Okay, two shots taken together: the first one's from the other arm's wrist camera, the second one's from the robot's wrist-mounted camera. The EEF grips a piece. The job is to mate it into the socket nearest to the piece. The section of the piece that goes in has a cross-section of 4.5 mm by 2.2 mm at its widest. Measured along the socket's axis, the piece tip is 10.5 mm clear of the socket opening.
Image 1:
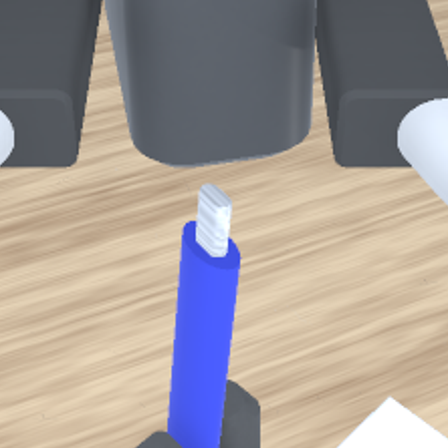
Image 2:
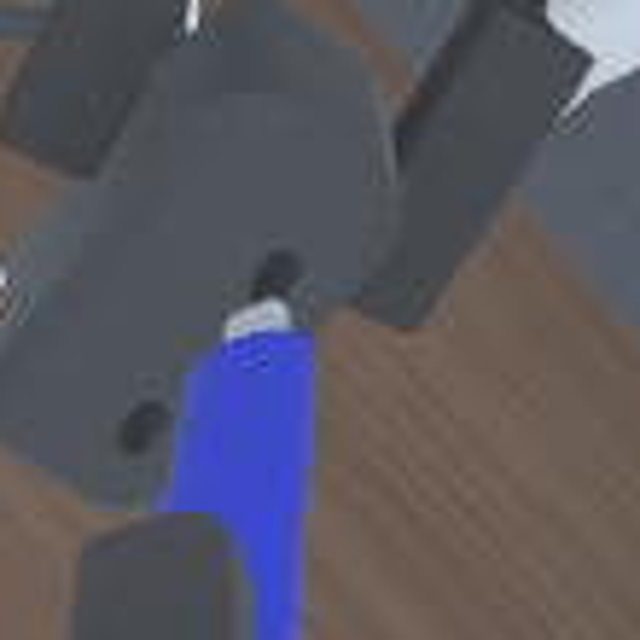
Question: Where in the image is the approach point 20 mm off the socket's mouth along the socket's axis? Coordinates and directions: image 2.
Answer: [277, 437]
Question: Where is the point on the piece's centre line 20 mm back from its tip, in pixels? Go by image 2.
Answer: [235, 482]
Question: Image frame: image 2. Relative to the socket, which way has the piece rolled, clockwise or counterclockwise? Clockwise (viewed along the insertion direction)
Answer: Clockwise
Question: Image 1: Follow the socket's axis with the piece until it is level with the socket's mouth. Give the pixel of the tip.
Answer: [214, 117]
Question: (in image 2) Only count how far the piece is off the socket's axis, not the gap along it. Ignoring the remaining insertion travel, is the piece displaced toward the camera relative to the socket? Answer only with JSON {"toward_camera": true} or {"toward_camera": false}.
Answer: {"toward_camera": true}
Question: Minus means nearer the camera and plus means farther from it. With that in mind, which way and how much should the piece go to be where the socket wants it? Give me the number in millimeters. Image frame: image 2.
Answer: +2.8 mm
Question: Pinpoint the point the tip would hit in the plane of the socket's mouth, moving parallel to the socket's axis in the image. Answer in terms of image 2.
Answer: [257, 245]
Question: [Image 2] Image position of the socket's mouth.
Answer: [273, 278]
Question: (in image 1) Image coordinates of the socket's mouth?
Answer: [236, 106]
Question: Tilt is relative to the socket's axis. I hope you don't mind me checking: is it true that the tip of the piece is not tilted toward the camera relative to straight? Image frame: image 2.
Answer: Yes
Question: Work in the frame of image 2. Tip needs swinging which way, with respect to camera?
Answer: Toward the camera.
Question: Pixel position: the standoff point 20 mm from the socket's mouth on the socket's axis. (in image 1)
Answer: [236, 246]
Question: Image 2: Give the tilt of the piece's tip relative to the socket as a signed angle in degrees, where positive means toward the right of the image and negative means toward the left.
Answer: +4°
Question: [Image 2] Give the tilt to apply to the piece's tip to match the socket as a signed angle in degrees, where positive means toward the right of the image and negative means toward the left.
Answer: -4°
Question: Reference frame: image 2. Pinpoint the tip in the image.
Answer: [257, 320]
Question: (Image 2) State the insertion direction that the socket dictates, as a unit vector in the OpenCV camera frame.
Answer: [0.04, -0.30, 0.95]
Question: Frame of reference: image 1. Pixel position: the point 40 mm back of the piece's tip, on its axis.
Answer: [192, 439]
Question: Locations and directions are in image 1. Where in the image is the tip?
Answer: [215, 195]
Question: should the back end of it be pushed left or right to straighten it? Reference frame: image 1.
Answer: right
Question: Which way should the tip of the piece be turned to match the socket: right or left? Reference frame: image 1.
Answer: Left
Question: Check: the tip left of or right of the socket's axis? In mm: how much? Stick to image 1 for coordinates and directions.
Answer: Left, 2.3 mm
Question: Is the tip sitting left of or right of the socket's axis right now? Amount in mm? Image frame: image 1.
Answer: Left, 2.3 mm
